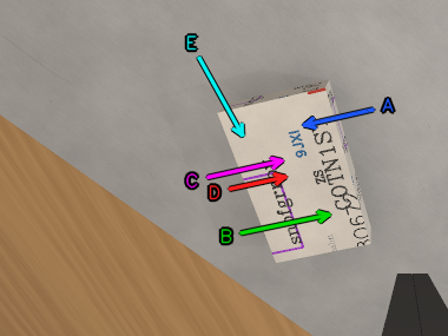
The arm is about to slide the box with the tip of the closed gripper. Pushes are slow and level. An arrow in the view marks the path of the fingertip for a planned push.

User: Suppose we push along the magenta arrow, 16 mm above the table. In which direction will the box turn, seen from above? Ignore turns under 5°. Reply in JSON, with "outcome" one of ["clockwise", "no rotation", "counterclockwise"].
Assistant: {"outcome": "clockwise"}
